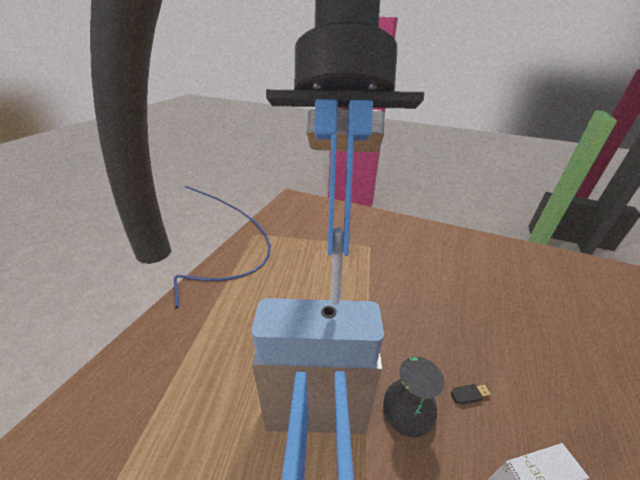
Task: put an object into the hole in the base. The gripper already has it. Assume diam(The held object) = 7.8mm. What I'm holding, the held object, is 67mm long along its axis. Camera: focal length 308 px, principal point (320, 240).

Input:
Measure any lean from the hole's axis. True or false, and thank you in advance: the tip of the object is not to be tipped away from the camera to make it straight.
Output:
False
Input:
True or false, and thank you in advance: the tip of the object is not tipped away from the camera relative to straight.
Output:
True
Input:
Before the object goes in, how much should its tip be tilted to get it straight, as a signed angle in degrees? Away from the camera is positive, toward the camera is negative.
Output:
+5.8°
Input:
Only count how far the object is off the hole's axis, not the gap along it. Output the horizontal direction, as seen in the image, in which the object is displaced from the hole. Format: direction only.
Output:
right
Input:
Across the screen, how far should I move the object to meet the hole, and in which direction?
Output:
5.0 mm to the left
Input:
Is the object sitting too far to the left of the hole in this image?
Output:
No
